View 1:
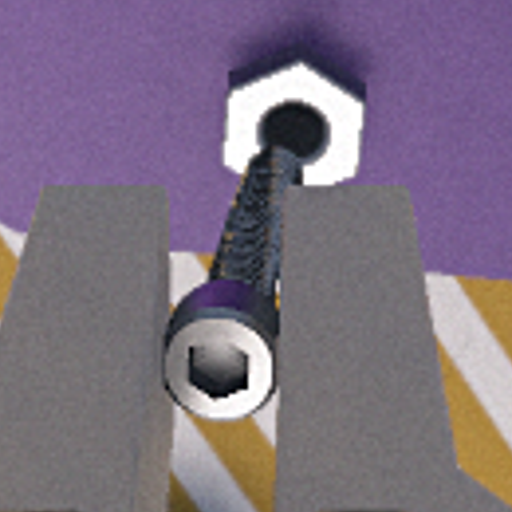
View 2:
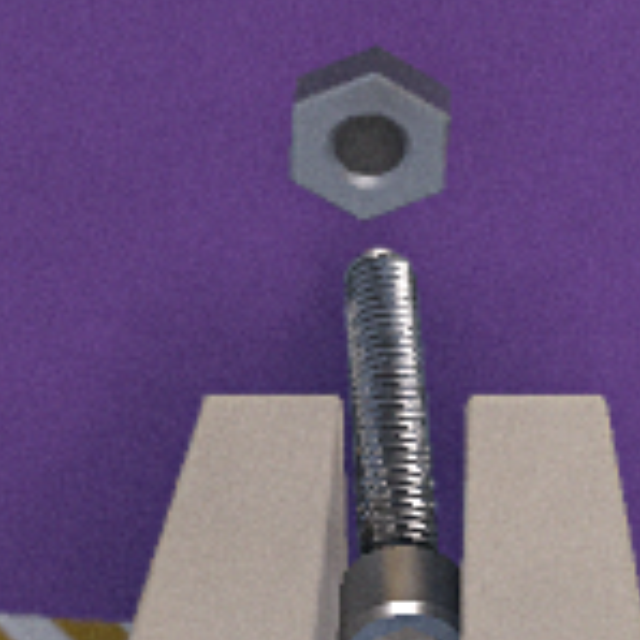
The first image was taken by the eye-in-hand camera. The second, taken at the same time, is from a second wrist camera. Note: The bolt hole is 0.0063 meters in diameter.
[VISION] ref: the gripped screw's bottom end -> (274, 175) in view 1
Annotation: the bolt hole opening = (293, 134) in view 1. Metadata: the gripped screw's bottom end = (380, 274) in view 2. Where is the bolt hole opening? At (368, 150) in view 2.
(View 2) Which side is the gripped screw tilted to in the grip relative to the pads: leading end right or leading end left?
left

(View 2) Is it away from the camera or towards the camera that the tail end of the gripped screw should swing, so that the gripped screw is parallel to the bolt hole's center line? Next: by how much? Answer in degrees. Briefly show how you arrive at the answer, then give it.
If it were straight, the gripped screw would be seen about 36° from end-on
It's seen about 42° from end-on
Its tail end leans 42 - 36 = 6° away from the camera, so its leading end points towards the camera
So: towards, 6°

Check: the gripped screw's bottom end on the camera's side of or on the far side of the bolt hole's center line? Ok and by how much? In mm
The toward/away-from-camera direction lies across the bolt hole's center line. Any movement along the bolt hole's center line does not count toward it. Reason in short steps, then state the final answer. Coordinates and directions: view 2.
View 2: leading end at (380, 274), bolt hole at (368, 150)
View 1: leading end at (274, 175), bolt hole at (293, 134)
Let g be the gap along the axis, d the offset away from view 2's camera, and s the offset to the right in view 2
s ≈ 1.8 mm
In view 2 it looks 10.0 mm out along the axis: 0.55 g + 0.84 d - 0.01 s = 10.0
In view 1 it looks 3.8 mm out along the axis: 0.44 g - 0.9 d - 0.06 s = 3.8
Solving: g = 14.2 mm, d = 2.6 mm
So: far side, 2.6 mm

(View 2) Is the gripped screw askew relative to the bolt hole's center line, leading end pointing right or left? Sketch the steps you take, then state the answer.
Leading end at (380, 274)
30 mm back along its center line: (398, 551)
If it were straight, that would be at (361, 522)
The difference has a component of 38.9 px right
At about 13.91 px/mm, that's 38.9 / 13.91 = 2.8 mm
Its tail end leans asin(2.8 / 30) = 5° that way, so its leading end points left
So: left
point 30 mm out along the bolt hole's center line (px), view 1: (288, 288)
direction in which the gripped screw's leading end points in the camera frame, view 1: [0.09, -0.23, 0.97]
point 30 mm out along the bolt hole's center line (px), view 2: (350, 367)
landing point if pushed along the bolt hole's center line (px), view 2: (387, 177)
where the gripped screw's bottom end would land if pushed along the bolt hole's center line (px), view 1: (277, 108)

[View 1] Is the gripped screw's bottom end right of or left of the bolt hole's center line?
left

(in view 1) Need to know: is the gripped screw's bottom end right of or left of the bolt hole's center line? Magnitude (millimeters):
left, 1.6 mm
